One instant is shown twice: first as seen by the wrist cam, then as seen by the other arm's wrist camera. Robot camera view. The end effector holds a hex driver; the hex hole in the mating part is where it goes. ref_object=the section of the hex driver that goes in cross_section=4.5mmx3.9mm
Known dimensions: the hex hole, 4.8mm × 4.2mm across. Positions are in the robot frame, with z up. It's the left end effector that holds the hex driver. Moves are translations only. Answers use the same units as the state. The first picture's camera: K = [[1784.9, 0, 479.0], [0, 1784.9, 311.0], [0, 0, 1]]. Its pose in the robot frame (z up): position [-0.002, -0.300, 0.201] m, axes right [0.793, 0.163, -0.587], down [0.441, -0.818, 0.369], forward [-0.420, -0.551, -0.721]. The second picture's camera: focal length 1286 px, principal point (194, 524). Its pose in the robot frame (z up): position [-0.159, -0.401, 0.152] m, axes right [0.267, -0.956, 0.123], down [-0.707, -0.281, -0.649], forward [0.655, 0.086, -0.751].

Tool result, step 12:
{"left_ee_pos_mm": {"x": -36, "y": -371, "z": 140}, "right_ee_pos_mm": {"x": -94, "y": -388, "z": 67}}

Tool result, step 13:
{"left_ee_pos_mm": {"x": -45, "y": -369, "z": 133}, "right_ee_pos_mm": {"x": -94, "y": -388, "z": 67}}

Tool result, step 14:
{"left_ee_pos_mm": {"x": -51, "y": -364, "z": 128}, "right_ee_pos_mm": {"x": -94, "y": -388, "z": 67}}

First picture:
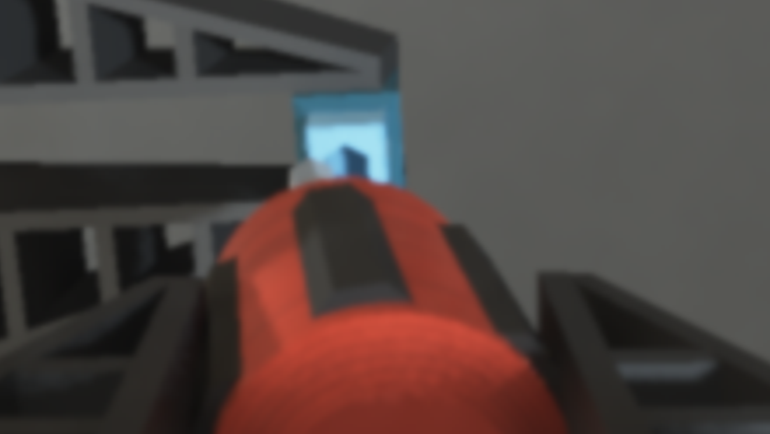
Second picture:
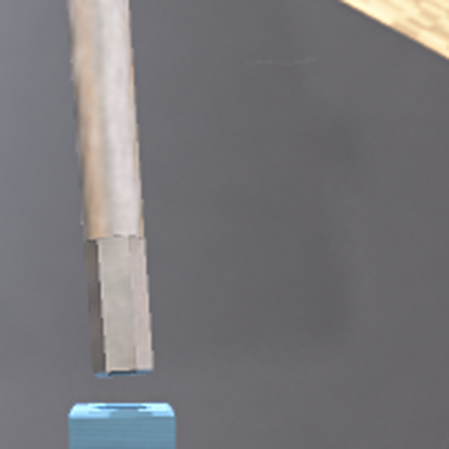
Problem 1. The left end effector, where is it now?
{"x": -51, "y": -364, "z": 128}
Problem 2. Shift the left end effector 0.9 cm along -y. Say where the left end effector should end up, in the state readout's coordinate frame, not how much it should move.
{"x": -51, "y": -373, "z": 128}
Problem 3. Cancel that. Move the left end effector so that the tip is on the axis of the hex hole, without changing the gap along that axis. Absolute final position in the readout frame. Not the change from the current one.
{"x": -49, "y": -363, "z": 126}
